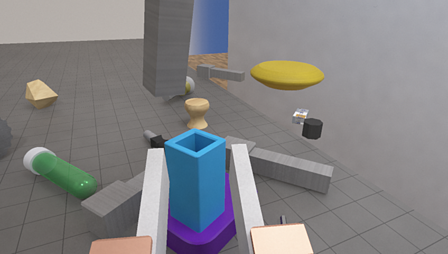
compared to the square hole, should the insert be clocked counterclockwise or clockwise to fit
counterclockwise

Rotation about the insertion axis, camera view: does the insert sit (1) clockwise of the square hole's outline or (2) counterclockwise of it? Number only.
1

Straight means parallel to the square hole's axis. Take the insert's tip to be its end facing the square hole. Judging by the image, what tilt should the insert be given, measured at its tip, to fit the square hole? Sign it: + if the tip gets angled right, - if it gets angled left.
8°

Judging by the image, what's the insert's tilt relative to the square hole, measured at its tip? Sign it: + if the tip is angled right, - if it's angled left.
-8°

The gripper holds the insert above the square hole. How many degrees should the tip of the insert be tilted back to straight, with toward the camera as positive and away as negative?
+4°

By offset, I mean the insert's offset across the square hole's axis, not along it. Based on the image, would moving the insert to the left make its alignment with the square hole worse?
Yes

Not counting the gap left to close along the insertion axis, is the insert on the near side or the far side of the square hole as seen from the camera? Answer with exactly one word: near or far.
far

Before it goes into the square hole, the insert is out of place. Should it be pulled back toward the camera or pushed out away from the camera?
Pulled back
